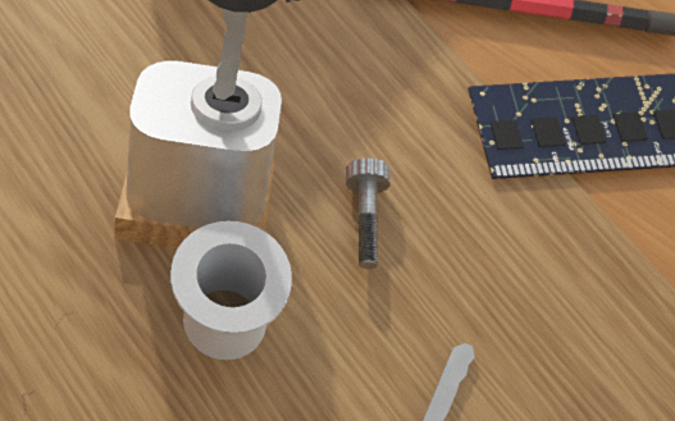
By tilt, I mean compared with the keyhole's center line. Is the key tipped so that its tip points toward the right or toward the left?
Its tip points toward the left.
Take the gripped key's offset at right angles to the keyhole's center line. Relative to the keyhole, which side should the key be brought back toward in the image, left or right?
Right
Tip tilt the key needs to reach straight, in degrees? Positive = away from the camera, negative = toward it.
+4.8°
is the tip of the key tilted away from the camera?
no
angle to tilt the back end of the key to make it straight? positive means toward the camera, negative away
+4.8°
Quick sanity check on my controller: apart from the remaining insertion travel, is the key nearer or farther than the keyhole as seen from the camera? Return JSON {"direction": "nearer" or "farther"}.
{"direction": "nearer"}
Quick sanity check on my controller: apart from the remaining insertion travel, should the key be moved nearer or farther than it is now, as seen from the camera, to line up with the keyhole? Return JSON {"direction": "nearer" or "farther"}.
{"direction": "farther"}
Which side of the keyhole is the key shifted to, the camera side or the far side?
The camera side, 3.6 mm.
